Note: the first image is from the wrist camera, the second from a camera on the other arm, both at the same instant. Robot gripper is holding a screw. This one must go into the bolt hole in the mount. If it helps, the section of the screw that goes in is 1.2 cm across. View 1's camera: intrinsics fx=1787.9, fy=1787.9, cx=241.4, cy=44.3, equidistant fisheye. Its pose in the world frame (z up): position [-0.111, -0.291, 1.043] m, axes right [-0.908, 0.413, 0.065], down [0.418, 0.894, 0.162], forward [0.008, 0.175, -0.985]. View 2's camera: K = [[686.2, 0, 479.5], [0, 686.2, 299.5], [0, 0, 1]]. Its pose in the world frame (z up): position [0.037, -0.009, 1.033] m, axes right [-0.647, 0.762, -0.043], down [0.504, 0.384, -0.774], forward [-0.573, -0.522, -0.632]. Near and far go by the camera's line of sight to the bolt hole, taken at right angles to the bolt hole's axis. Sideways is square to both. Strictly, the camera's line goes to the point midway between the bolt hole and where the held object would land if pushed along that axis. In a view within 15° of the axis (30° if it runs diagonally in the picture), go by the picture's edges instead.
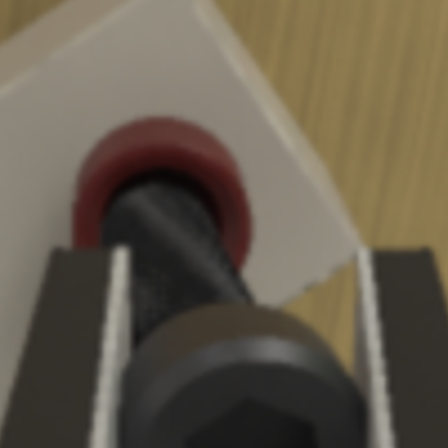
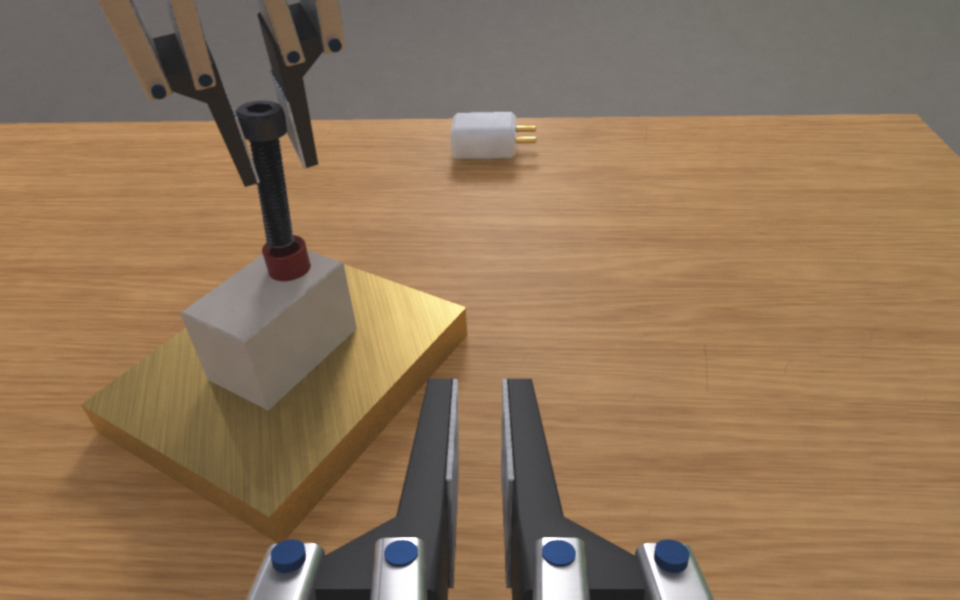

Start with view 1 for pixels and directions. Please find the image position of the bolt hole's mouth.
(162, 230)
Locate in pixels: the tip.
(155, 239)
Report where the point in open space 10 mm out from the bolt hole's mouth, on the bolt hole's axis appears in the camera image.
(164, 257)
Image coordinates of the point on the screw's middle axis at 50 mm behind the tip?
(229, 412)
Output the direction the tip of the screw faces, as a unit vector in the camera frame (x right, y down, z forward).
[-0.16, -0.16, 0.97]
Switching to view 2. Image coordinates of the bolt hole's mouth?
(283, 246)
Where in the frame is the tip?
(280, 241)
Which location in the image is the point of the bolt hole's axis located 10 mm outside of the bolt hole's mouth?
(278, 227)
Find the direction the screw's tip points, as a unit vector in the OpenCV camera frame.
[-0.04, 0.80, 0.60]
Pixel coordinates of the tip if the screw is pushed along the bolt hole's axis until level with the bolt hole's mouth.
(281, 246)
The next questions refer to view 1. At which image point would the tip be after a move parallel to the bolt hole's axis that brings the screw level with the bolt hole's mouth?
(154, 232)
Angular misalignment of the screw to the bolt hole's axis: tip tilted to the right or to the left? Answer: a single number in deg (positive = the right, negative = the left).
-5
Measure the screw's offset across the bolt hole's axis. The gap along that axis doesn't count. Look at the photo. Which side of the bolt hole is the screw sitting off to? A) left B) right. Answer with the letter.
A
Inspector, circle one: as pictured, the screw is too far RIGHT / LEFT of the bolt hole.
Left
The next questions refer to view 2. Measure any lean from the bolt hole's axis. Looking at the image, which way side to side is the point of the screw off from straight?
Left
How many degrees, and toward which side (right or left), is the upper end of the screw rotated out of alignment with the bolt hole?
5° to the right
